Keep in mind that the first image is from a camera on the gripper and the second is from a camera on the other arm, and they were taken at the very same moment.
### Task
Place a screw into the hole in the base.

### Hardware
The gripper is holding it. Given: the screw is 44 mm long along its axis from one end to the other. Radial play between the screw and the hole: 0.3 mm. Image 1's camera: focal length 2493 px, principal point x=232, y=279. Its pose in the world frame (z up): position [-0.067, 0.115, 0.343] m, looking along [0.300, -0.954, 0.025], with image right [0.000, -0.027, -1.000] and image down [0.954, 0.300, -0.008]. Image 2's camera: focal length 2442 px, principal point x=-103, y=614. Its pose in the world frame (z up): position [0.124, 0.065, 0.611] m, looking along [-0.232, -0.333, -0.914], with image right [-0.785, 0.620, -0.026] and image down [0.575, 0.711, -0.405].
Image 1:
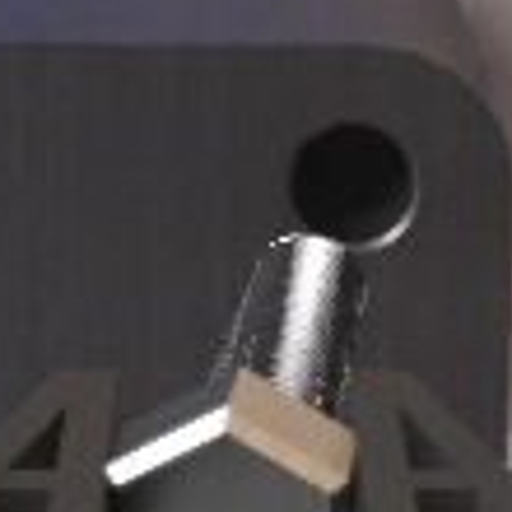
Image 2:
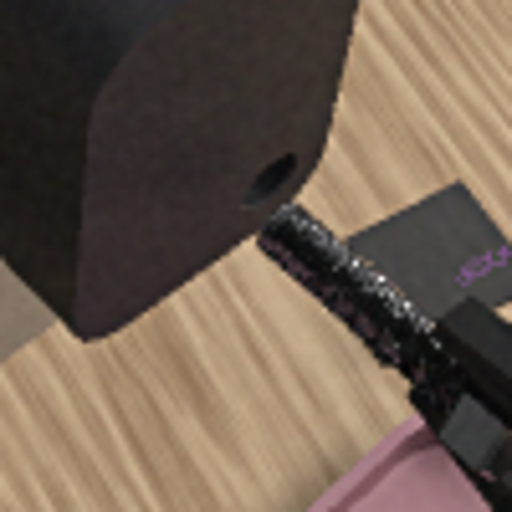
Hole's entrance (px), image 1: x=351, y=187
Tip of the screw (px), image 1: x=308, y=287
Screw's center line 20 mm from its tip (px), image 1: x=275, y=387
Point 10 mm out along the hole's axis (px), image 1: x=354, y=227
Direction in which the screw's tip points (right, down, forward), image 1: [0.13, -0.30, 0.95]
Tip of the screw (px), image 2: x=277, y=225
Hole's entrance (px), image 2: x=270, y=182
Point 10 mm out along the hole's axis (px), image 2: x=321, y=232
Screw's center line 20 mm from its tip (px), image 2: x=386, y=320
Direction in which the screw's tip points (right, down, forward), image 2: [-0.61, -0.67, 0.42]
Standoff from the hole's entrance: 6.7 mm
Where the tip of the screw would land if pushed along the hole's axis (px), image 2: x=243, y=190
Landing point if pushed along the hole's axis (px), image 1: x=308, y=258
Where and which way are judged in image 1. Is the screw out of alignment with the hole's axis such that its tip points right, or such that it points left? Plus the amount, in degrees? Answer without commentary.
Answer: 6° right
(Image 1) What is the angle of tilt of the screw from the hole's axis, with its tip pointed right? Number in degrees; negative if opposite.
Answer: 6
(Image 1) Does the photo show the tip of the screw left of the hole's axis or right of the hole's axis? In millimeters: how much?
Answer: 3.2 mm left
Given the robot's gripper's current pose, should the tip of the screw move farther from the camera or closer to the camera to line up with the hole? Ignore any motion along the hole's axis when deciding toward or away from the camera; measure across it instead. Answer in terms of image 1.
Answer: Closer
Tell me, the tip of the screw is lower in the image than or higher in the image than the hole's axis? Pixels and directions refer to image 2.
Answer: Lower
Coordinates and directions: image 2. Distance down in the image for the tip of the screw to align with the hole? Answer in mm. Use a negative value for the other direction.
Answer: -3.2
